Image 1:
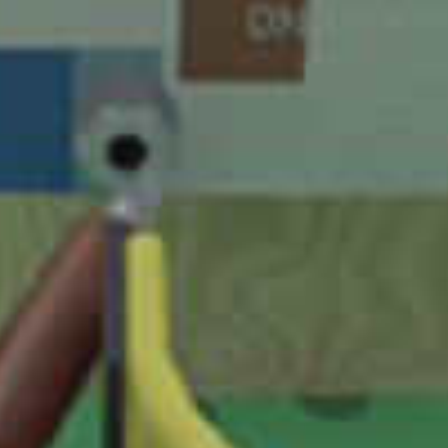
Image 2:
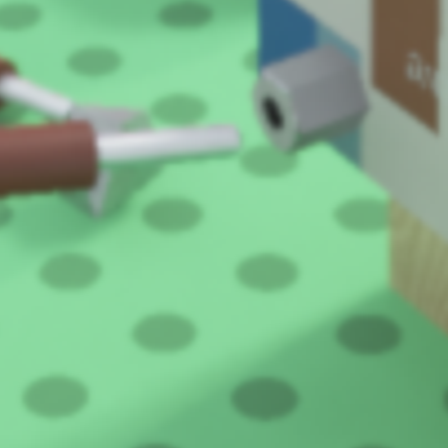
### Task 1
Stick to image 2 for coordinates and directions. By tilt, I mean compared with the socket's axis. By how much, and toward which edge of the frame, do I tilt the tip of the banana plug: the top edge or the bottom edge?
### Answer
14.3° toward the top edge
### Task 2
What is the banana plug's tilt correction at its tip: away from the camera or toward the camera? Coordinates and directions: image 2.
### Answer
The tip needs 4.3° away from the camera.
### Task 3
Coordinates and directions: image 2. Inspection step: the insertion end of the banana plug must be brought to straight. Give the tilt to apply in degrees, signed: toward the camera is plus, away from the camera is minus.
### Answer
-4.3°
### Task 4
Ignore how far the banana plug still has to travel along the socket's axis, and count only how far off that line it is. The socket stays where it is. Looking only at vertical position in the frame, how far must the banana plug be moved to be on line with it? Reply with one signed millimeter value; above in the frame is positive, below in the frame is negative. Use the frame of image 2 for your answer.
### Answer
+1.4 mm
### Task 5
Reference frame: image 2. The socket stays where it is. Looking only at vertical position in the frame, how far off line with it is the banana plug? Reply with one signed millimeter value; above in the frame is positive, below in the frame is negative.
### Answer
-1.4 mm
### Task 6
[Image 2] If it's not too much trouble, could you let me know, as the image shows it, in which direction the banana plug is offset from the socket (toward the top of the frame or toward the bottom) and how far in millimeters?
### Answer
Toward the bottom of the frame, 1.4 mm
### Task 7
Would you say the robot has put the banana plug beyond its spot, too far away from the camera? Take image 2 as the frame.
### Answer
No
